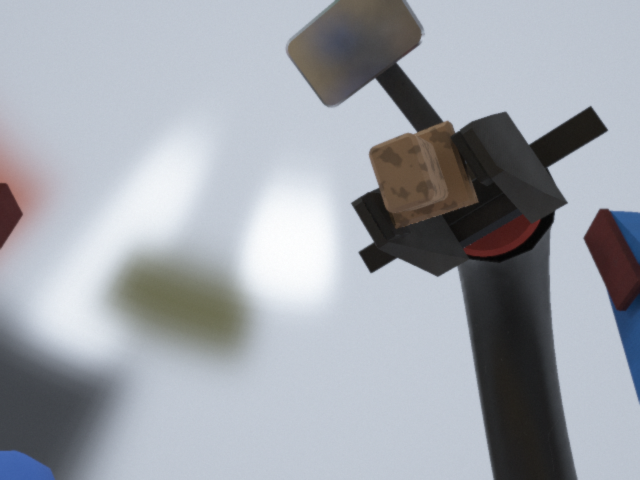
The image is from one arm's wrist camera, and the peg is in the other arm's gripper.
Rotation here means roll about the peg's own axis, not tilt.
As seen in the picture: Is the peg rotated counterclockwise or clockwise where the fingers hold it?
clockwise
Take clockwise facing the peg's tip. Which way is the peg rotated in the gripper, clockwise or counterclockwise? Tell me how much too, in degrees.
13.7° clockwise
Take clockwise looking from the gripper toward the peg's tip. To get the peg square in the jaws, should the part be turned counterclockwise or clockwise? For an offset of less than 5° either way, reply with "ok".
clockwise
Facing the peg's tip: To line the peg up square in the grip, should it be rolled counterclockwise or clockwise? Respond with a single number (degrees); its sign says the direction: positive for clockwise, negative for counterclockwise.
-13.7
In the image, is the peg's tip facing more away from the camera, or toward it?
toward
